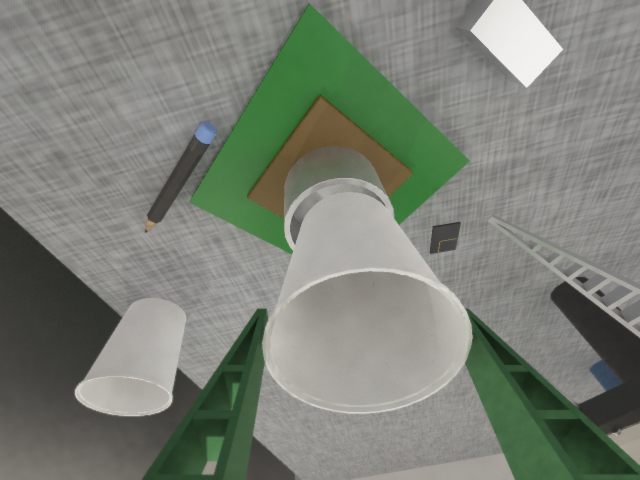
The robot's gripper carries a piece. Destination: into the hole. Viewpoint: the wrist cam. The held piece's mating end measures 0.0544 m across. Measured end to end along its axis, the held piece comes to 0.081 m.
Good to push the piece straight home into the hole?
No. Tilt the piece's back end 2.6 degrees right and 10.5 degrees away from the camera, pivoting on its leading end. Move the piece 3 mm left. Then slide it straight in.
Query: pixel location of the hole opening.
[339, 228]
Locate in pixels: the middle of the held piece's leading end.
[347, 236]
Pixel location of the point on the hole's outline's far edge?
[348, 262]
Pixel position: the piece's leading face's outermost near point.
[337, 193]
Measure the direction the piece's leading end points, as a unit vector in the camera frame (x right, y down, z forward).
[0.00, -0.50, 0.87]
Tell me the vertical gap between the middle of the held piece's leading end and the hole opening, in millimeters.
12 mm
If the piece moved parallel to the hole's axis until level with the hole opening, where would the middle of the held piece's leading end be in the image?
[344, 224]
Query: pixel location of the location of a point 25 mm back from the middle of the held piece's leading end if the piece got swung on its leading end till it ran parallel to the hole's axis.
[355, 267]
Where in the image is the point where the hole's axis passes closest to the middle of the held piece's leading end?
[342, 240]
